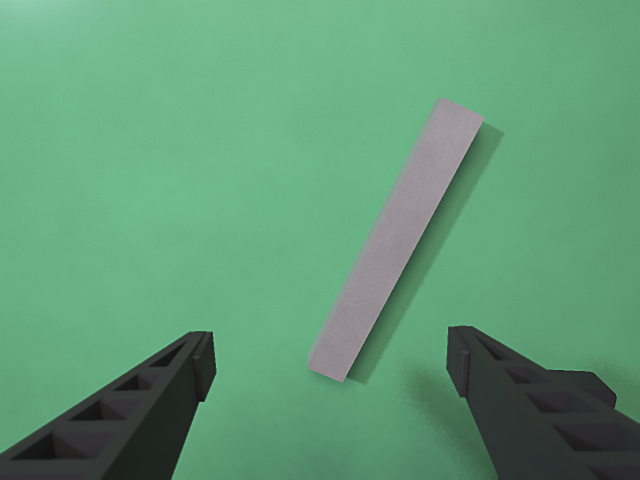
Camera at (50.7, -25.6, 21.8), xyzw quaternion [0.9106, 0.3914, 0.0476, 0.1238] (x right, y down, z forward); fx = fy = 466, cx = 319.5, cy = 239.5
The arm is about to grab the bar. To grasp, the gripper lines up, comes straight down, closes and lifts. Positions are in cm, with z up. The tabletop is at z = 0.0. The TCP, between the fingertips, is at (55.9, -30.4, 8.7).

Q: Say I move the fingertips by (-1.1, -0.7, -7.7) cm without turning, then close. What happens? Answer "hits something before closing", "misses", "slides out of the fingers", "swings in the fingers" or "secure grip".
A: hits something before closing
